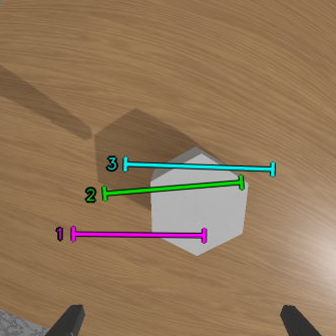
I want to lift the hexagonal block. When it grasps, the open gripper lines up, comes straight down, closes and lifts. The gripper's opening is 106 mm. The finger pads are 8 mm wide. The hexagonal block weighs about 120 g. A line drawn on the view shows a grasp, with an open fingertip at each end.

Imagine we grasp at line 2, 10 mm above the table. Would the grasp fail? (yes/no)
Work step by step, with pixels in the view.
Open fingertips: (104, 193) and (241, 182)
Way in: clear.
The fingers overlap it by 27 mm from their tips.
Width at the pads: 63 mm
Once gripped, the pads press on it head-on.
Weight: about 120 g
Center of mass: (196, 199), 9 mm horizontally from the middle of where it's gripped
The pads can hold that.
Answer: no
